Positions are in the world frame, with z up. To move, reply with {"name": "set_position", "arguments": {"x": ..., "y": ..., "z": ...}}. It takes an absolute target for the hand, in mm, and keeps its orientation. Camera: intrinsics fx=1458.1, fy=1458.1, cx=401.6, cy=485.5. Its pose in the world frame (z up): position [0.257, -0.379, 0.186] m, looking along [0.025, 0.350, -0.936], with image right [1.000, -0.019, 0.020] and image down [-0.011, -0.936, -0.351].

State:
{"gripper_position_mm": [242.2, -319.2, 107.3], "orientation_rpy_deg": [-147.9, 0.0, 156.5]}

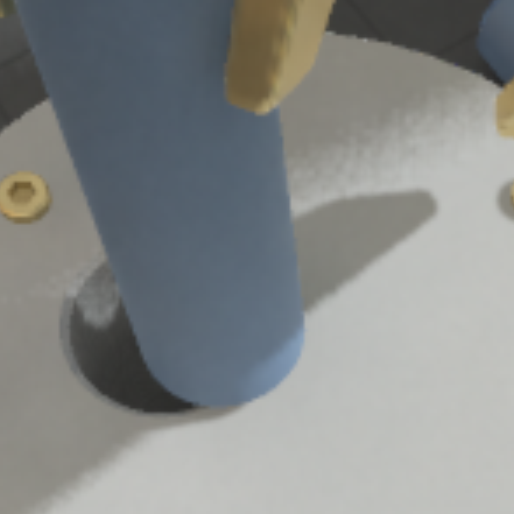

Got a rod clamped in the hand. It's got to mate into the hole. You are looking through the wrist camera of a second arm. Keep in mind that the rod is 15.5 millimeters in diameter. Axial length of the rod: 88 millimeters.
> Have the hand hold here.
{"name": "set_position", "arguments": {"x": 242.2, "y": -319.2, "z": 107.3}}

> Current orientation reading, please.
[-147.9, 0.0, 156.5]

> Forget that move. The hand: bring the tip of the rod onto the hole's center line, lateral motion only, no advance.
{"name": "set_position", "arguments": {"x": 236.5, "y": -316.9, "z": 107.3}}
